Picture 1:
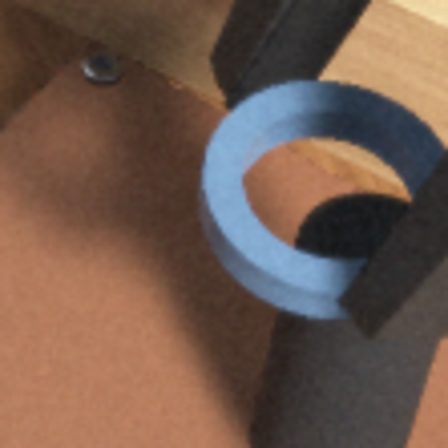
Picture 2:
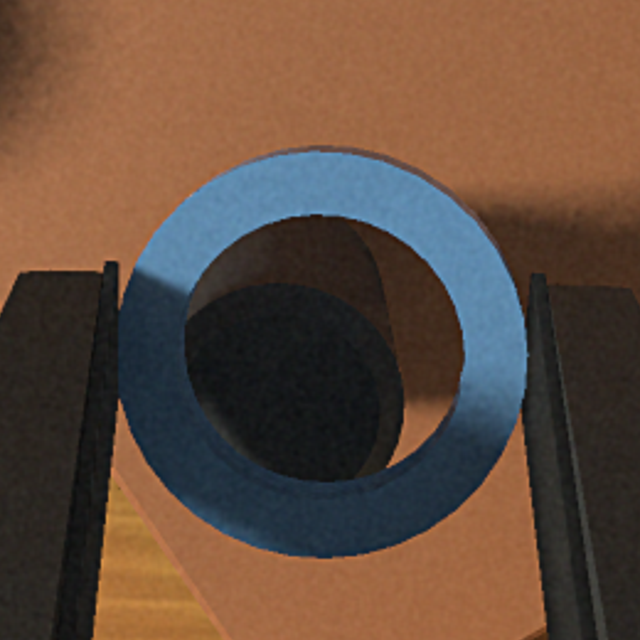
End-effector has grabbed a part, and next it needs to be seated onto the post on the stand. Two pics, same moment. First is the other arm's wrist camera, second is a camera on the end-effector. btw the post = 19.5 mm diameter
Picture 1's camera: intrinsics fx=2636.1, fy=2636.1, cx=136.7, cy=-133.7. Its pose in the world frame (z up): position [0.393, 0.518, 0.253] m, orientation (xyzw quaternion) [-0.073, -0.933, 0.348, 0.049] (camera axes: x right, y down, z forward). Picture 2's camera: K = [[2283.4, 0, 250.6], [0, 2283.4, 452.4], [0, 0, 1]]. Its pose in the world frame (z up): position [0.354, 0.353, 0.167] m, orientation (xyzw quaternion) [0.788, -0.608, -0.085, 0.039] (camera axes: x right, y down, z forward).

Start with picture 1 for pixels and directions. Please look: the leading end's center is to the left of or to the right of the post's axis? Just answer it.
Left

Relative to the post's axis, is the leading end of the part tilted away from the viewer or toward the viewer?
Away

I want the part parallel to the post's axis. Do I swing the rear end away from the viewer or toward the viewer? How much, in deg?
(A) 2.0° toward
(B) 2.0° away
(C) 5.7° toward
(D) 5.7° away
D
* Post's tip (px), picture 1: (381, 245)
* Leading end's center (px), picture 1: (325, 211)
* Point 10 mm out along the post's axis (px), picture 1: (396, 188)
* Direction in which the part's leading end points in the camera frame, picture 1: [-0.10, 0.67, 0.74]
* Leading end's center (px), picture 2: (323, 345)
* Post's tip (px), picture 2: (278, 413)
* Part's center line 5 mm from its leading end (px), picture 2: (319, 358)
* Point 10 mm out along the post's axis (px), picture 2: (278, 450)
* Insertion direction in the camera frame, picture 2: [0.01, -0.28, 0.96]
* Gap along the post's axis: 4.7 mm
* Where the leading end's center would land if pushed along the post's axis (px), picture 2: (322, 331)
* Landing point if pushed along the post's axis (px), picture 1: (319, 237)

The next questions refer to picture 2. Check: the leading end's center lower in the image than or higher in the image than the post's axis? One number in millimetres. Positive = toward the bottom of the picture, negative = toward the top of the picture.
-6.5
